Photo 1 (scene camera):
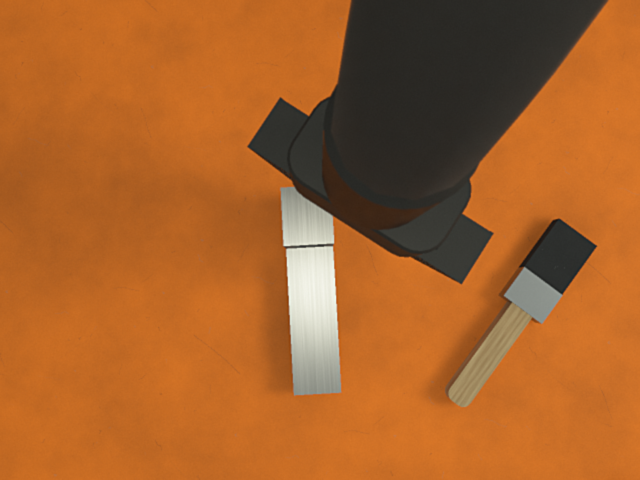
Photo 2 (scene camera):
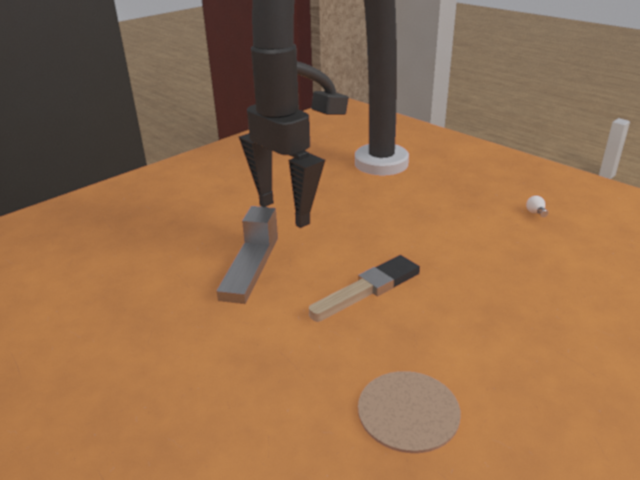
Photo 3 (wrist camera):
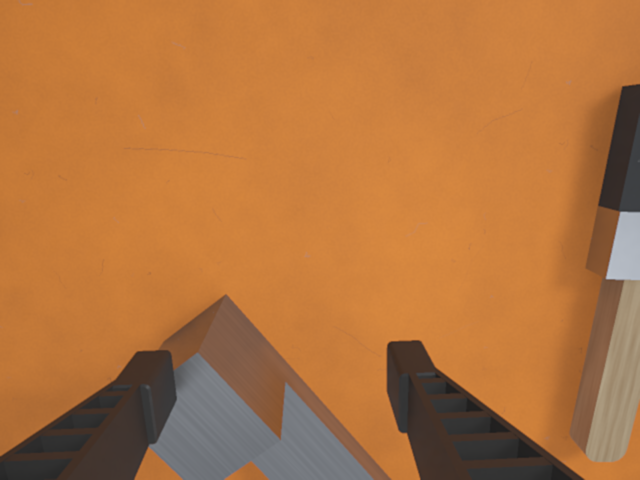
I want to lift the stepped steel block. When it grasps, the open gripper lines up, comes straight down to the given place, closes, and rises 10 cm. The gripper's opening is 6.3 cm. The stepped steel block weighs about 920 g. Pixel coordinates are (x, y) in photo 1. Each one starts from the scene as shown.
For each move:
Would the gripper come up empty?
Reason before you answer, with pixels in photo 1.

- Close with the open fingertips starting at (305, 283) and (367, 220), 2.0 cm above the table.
Way in: clear.
The fingers overlap it by 2.9 cm from their tips.
They meet a corner or a slope.
That's too steep for friction to hold.
Answer: Yes

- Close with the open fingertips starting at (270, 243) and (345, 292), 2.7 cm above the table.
Way in: clear.
The fingers overlap it by 2.1 cm from their tips.
They only catch its edge, so the first finger pushes it aside.
Answer: Yes
